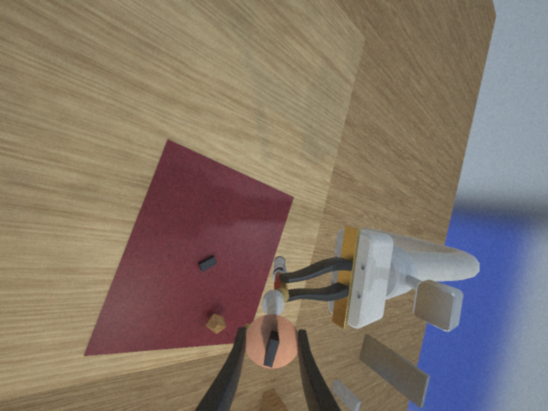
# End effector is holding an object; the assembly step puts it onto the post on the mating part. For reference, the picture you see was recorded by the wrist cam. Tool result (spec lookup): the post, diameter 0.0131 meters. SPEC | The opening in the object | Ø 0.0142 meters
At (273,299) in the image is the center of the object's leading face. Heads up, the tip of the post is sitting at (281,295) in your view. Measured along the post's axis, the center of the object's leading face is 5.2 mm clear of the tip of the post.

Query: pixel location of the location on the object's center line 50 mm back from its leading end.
(271,341)

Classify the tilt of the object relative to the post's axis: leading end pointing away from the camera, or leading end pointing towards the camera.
towards

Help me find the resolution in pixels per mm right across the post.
1.2

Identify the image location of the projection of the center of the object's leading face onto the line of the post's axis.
(281,298)

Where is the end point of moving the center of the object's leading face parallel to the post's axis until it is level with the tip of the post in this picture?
(273,297)

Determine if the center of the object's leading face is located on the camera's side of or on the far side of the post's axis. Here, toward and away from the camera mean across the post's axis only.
far side

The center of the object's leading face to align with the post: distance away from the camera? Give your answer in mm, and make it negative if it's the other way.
-1

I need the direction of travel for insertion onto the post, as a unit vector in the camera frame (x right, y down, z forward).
[0.02, 0.05, 1.00]

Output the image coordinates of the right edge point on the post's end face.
(288,295)

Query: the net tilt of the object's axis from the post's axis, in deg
5°
